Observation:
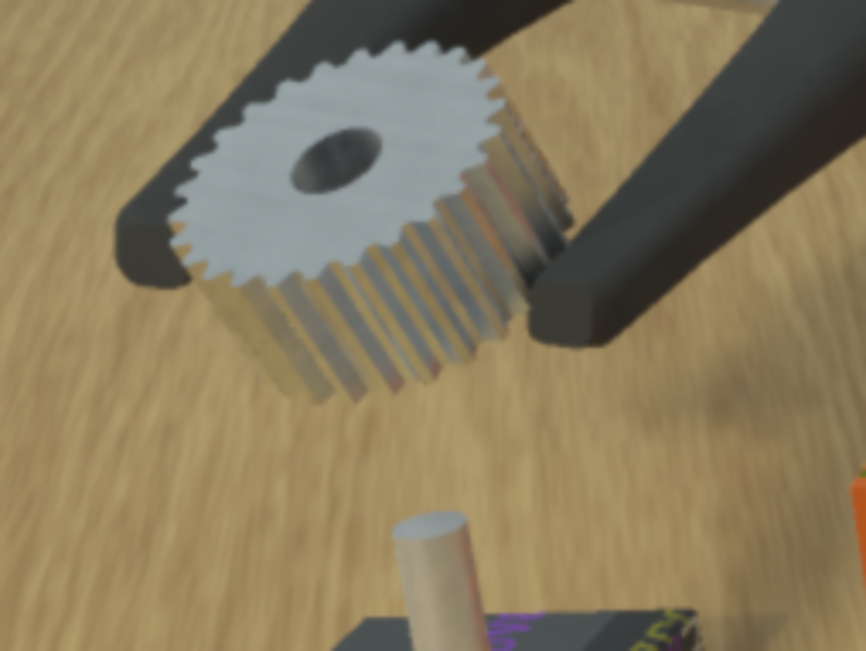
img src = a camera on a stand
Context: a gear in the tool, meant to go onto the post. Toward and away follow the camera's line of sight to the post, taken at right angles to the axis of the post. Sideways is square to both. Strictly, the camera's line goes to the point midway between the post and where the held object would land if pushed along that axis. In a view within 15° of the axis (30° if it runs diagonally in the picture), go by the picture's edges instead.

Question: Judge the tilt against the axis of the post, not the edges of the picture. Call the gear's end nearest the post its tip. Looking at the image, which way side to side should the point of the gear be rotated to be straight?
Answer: Left
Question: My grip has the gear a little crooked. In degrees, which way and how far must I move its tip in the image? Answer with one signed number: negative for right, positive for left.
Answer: 17°
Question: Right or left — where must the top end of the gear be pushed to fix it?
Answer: It must be pushed to the right.
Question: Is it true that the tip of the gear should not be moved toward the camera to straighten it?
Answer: No
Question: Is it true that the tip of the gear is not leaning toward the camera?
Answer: Yes
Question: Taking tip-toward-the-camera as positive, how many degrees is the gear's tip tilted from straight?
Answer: -21 degrees
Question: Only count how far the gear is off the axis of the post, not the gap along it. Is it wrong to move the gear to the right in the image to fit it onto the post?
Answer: Yes
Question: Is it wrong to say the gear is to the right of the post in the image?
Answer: No
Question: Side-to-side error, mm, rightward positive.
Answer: 1.8 mm
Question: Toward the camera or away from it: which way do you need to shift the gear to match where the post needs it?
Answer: Toward
